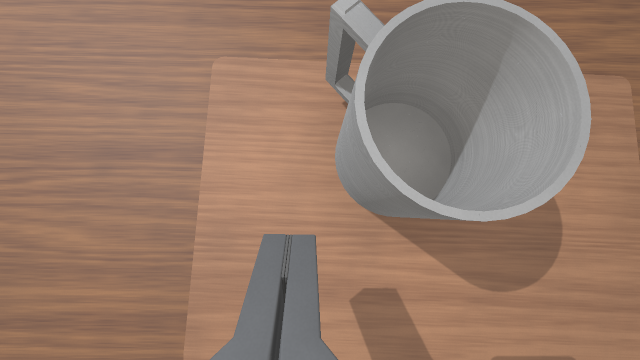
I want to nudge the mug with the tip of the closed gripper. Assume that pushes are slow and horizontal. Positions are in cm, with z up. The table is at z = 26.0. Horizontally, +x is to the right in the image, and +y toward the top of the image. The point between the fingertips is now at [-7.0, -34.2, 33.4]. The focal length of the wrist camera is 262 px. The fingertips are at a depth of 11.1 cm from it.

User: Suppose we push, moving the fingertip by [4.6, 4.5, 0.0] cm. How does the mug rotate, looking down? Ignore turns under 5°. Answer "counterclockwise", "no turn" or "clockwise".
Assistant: no turn

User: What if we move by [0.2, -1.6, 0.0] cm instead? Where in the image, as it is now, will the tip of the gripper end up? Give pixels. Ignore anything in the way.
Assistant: [296, 291]

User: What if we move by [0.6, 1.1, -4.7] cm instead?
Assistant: [308, 221]

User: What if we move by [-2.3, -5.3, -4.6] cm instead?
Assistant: [257, 335]
